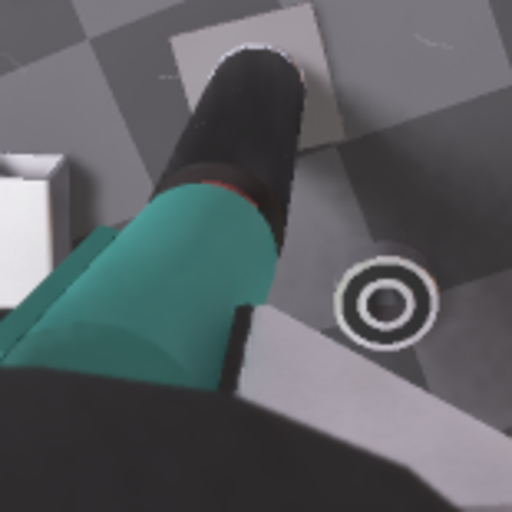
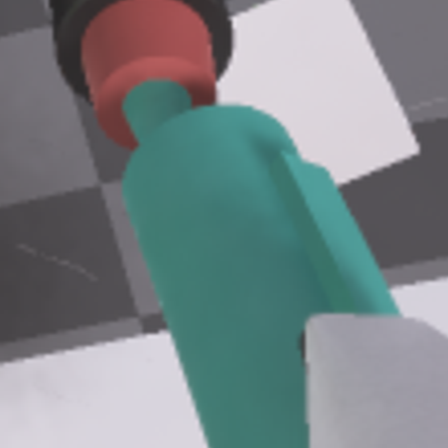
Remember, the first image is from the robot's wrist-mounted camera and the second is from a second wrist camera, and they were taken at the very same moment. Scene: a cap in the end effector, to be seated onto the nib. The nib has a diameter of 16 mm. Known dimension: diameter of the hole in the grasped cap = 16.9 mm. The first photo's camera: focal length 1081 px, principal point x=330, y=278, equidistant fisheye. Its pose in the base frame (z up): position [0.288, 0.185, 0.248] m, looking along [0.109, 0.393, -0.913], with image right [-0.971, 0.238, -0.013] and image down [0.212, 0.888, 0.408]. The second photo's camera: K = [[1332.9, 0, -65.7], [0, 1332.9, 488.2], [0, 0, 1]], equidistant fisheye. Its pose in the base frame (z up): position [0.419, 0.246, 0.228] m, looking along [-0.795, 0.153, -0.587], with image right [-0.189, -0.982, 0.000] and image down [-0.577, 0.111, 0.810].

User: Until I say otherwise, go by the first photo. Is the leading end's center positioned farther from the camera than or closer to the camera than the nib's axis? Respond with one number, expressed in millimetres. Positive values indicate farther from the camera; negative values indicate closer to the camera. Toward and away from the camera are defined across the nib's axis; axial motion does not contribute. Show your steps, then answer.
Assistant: The first photo: leading end at x=201, y=256, nib at x=197, y=281
The second photo: leading end at x=209, y=174, nib at x=165, y=147
Let g be the gap along the axis, d the offset away from the first photo's camera, and s the offset to the right in the first photo
s ≈ -0.5 mm
In the first photo it looks -3.3 mm out along the axis: 0.43 g + 0.9 d = -3.3
In the second photo it looks 3.9 mm out along the axis: 0.65 g - 0.46 d + 0.61 s = 3.9
Solving: g = 2.9 mm, d = -5.1 mm
Final answer: -5.1
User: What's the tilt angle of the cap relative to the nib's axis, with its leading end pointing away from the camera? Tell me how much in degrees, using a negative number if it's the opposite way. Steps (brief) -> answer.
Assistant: If it were straight, the cap would be seen about 24° from end-on
It's seen about 18° from end-on
Its tail end leans 24 - 18 = 6° closer to the camera, so its leading end points farther from the camera
Final answer: 6
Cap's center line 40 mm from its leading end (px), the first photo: x=136, y=364
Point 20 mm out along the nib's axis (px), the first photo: x=177, y=348
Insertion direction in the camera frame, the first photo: [0.01, -0.41, 0.91]
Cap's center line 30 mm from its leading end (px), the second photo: x=292, y=371
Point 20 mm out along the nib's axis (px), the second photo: x=188, y=273
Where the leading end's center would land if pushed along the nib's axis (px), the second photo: x=206, y=158
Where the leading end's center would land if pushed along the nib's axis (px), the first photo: x=204, y=248
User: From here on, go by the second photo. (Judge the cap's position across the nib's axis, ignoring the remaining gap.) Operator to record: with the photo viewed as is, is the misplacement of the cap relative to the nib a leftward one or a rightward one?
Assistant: Rightward
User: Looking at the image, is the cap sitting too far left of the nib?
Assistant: No
